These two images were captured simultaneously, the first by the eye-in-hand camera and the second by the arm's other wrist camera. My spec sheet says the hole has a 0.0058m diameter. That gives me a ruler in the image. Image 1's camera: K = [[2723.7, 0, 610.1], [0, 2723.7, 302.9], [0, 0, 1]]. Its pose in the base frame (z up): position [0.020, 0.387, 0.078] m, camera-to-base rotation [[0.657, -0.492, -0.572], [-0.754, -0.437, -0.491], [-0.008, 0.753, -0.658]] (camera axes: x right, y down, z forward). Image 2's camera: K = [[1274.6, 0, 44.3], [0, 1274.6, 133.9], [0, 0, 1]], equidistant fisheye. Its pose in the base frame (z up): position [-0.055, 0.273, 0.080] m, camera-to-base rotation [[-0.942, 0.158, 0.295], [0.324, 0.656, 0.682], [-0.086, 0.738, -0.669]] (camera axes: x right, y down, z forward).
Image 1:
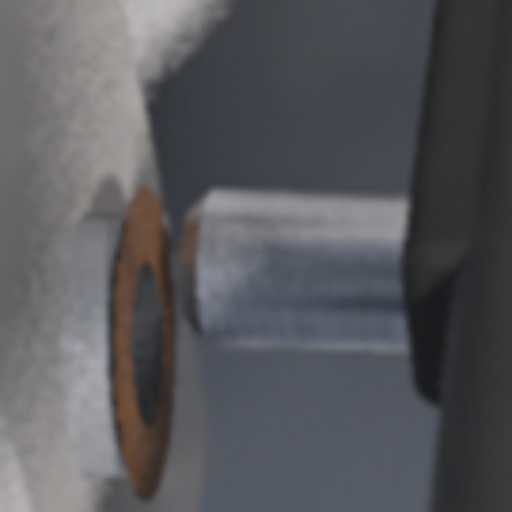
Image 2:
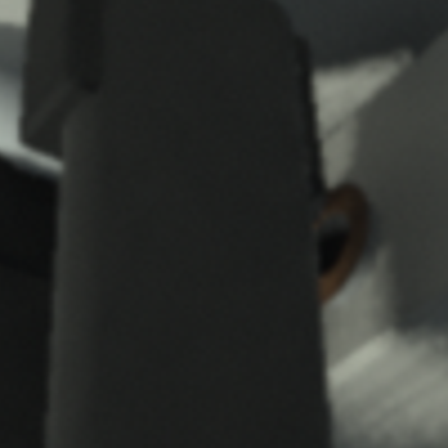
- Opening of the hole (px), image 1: (146, 344)
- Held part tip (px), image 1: (189, 266)
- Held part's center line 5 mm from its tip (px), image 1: (331, 270)
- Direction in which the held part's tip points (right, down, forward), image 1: [-1.00, -0.02, 0.05]
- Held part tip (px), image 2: (312, 208)
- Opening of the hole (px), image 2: (326, 245)
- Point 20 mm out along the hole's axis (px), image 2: (111, 151)
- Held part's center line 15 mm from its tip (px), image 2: (155, 143)
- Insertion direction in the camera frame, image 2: [0.87, 0.38, 0.31]
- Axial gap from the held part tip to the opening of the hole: 1.1 mm
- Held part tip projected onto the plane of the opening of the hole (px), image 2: (323, 213)
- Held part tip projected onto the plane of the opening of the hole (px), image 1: (157, 266)

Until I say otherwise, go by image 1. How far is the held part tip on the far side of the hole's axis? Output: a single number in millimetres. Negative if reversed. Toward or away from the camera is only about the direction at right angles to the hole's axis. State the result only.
2.2

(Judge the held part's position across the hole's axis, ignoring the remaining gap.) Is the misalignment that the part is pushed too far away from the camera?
Yes

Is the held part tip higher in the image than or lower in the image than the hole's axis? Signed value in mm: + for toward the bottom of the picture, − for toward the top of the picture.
-2.7

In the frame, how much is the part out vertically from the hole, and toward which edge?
2.7 mm, toward the top edge

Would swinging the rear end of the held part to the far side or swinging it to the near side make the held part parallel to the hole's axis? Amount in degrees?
2° to the far side

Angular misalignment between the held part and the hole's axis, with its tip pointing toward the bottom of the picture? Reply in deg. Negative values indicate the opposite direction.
-2

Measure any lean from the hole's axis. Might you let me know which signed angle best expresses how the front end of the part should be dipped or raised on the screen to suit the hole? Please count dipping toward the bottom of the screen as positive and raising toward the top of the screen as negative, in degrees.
+2°
